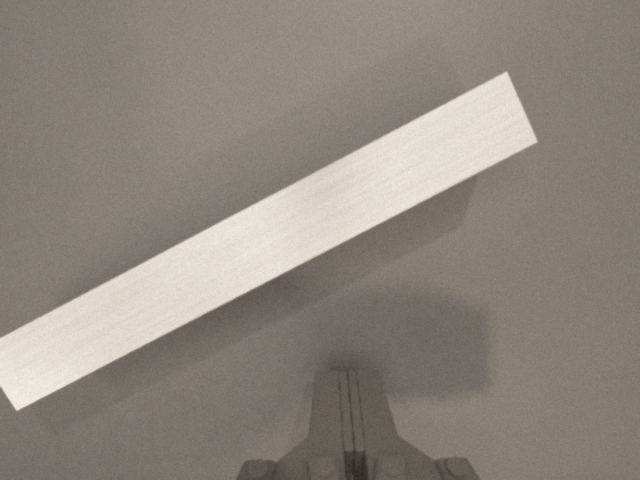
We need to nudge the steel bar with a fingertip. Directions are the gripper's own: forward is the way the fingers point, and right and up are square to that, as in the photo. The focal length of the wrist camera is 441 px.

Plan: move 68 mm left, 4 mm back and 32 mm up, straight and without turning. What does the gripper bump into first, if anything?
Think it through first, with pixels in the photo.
Path of the gripper's tip: (346, 386) to (88, 309)
Height above the table: 8 mm to 23 mm
After 46 mm, a finger hits the steel bar at (163, 325).
Answer: The steel bar
